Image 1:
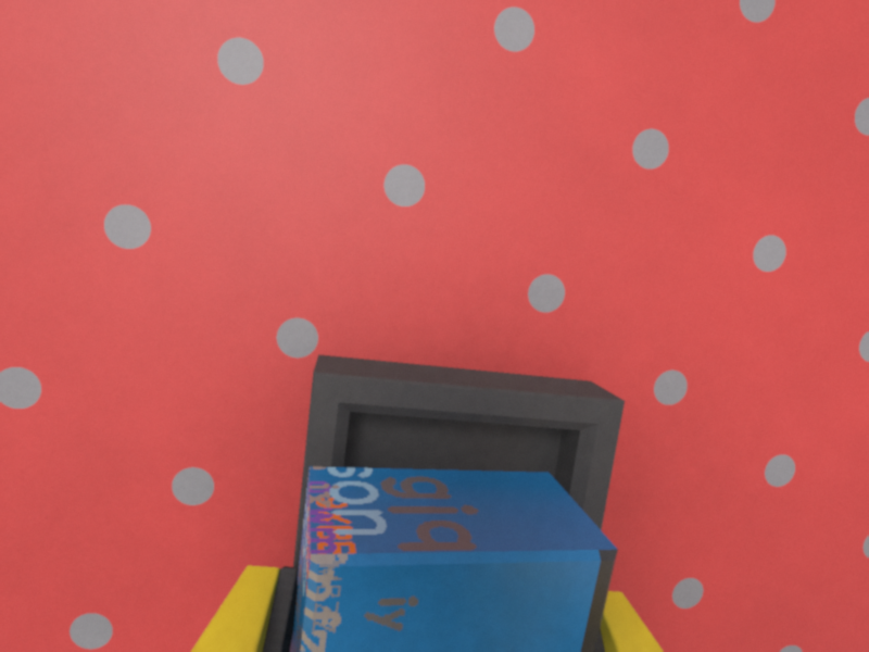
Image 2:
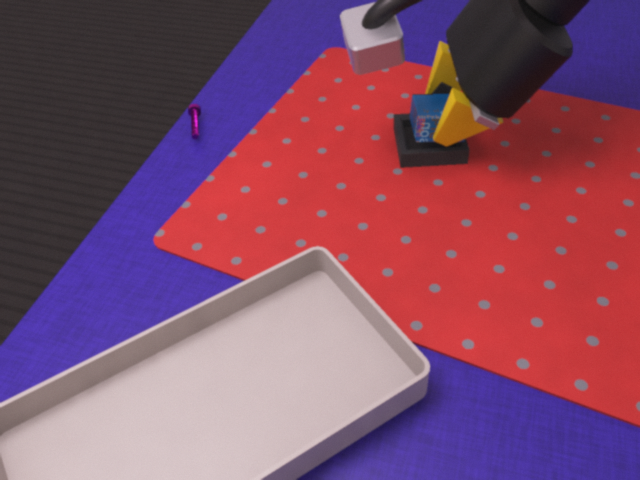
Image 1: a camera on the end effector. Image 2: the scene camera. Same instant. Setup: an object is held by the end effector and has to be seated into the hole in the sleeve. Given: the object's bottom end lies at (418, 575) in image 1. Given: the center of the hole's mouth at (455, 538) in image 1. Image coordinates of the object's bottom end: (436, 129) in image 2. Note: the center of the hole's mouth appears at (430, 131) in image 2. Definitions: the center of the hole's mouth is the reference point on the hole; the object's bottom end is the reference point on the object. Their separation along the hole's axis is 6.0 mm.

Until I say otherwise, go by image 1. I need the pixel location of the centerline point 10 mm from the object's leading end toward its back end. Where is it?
(432, 622)

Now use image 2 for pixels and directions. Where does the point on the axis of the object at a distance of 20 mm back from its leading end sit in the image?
(439, 106)

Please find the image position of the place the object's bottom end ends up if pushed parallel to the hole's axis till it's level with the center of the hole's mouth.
(435, 136)

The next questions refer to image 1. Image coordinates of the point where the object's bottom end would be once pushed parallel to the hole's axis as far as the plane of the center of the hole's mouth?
(413, 553)

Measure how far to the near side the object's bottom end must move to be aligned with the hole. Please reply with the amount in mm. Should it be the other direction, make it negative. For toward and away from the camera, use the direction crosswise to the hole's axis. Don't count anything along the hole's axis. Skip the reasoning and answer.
0

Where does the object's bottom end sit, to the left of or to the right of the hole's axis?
Left

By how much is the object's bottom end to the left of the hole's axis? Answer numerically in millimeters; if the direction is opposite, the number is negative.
7

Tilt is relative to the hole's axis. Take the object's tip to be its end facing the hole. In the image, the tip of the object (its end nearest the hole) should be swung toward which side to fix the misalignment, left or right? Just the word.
right

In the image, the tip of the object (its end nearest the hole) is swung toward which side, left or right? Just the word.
left

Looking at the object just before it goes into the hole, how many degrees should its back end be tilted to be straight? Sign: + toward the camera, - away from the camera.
+5°

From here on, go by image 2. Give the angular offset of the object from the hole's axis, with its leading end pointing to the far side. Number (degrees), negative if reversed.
-6

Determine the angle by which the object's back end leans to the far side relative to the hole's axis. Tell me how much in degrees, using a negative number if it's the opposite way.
6
